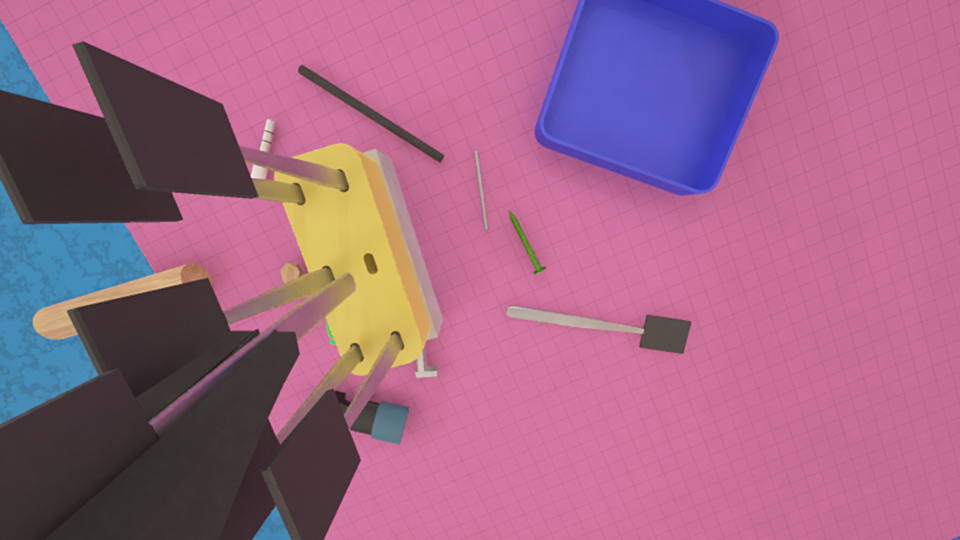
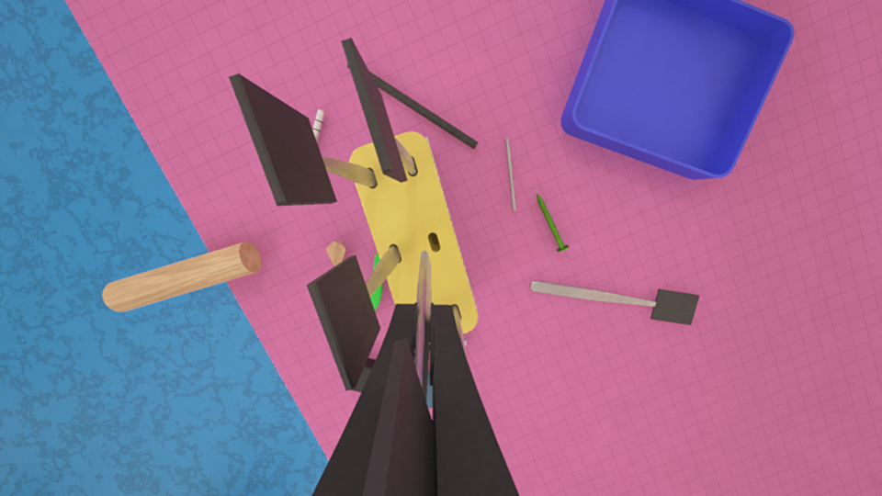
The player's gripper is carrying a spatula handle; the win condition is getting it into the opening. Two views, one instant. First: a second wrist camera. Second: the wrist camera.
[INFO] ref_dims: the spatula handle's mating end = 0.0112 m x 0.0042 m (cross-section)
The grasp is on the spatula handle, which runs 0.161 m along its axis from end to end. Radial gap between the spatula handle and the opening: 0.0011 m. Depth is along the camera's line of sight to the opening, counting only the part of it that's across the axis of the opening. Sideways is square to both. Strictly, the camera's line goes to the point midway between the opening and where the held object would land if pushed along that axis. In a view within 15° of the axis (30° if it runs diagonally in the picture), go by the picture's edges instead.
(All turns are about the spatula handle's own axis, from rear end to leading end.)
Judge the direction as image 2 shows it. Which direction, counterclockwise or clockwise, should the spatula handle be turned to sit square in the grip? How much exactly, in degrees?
Clockwise, 17 degrees
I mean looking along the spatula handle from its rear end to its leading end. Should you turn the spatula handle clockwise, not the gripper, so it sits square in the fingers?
Yes
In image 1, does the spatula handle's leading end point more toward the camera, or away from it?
Away
